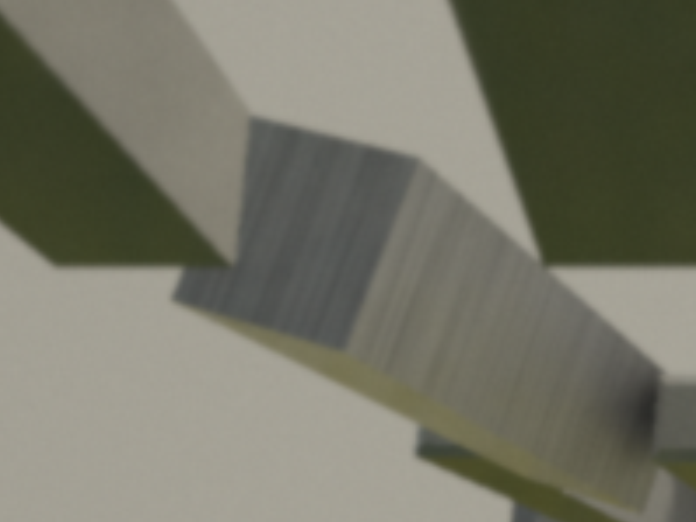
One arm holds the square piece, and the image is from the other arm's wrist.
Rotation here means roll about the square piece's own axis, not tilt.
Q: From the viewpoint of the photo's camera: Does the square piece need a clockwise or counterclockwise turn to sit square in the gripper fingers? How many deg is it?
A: 15 degrees counterclockwise
